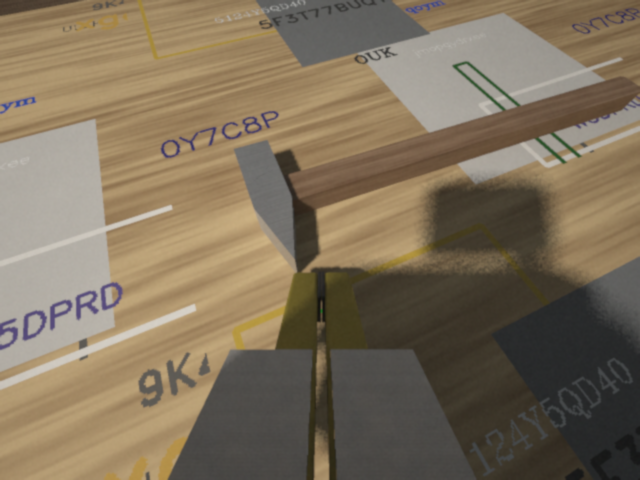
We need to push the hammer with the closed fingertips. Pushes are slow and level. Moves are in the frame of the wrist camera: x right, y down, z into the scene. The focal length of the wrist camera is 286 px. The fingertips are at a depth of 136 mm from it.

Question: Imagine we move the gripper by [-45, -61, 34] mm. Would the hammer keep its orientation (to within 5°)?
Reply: No.

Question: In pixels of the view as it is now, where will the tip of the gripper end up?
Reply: [245, 171]

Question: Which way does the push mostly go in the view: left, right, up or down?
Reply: up

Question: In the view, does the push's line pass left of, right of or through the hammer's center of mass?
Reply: Left of it
